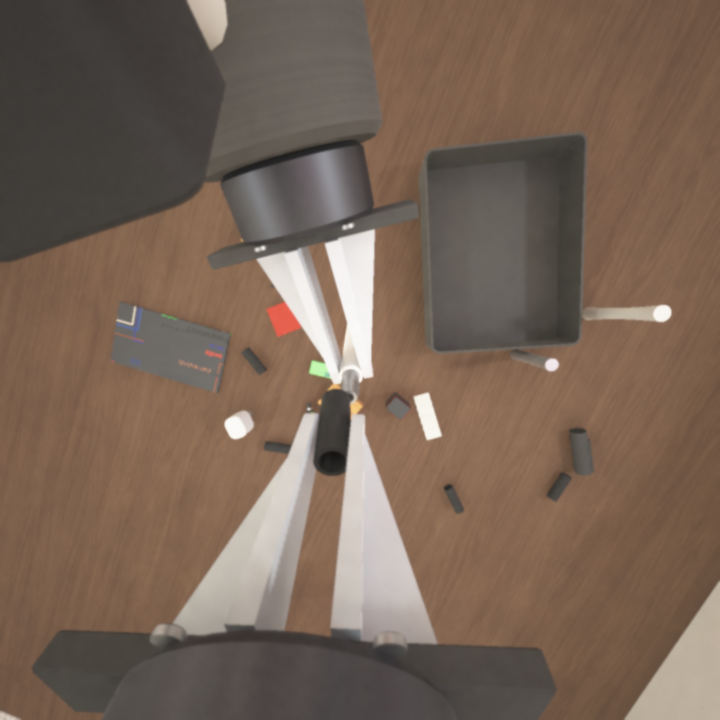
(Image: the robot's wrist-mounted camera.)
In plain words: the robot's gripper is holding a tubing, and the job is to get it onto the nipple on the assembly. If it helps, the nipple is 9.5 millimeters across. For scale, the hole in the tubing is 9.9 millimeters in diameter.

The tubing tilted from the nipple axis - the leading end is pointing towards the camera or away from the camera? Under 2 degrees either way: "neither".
neither

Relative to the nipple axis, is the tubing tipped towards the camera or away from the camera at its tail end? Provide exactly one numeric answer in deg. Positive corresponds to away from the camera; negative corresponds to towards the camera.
1

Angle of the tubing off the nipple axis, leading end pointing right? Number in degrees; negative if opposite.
-3

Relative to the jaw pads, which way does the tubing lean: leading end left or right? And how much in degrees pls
left, 4 degrees

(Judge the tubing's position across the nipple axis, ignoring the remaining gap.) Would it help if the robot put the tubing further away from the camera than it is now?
No

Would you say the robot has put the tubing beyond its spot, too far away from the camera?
Yes
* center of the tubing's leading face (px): (335, 400)
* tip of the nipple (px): (349, 397)
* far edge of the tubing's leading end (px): (334, 412)
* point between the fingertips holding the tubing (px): (336, 424)
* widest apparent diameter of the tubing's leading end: 29 px
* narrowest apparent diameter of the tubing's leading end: 24 px
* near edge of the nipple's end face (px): (349, 390)
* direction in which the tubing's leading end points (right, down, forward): [-0.04, -0.44, 0.90]
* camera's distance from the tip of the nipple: 14.2 cm
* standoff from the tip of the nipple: 1.2 mm
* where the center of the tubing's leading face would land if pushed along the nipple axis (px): (336, 399)
